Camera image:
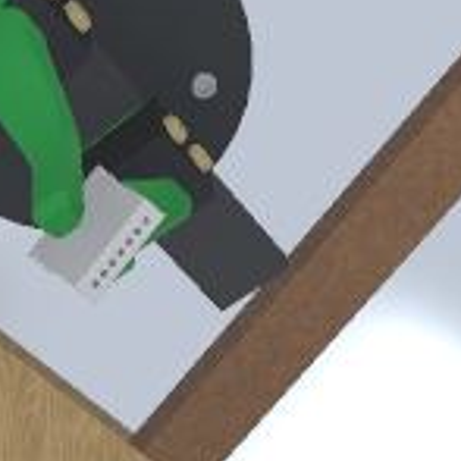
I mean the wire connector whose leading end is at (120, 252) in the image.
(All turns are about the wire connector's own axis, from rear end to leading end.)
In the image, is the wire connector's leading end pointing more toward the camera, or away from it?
Toward

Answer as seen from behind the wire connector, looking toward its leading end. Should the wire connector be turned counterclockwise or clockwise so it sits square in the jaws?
Counterclockwise

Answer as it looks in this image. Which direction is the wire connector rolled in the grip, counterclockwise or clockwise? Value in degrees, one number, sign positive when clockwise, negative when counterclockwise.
-5.5
